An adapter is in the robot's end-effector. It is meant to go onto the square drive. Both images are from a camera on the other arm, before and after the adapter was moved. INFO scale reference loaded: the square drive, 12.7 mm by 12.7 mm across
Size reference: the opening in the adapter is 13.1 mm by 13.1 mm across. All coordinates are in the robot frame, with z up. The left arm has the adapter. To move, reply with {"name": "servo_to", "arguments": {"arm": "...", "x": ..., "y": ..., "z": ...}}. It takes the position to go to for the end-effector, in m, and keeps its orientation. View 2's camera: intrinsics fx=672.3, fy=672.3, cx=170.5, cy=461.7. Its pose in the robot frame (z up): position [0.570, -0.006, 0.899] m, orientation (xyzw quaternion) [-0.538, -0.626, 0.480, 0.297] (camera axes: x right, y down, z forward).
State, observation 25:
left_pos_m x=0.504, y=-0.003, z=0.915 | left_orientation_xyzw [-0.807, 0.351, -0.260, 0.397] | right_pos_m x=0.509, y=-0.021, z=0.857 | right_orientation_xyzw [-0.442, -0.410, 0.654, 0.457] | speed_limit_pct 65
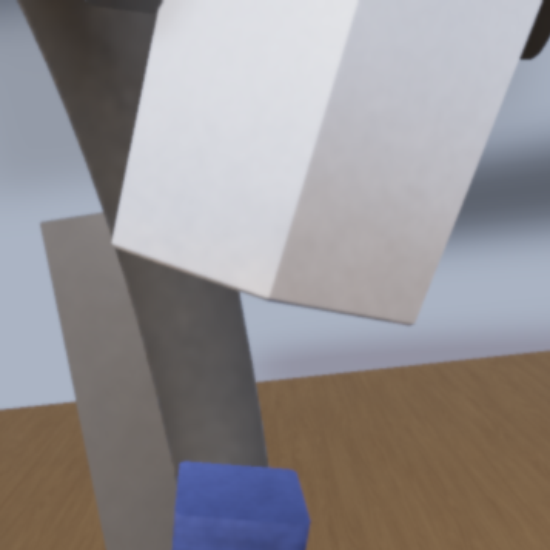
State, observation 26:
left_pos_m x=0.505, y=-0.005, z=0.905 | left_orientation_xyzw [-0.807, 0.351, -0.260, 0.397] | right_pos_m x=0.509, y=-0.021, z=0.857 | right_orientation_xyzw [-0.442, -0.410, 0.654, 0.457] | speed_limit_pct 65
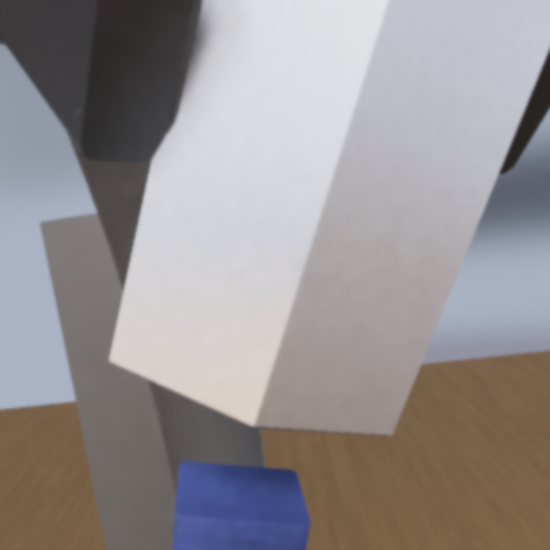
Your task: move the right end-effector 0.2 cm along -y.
{"name": "servo_to", "arguments": {"arm": "right", "x": 0.509, "y": -0.023, "z": 0.857}}
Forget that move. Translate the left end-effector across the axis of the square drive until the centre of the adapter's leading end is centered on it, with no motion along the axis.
{"name": "servo_to", "arguments": {"arm": "left", "x": 0.509, "y": -0.004, "z": 0.905}}
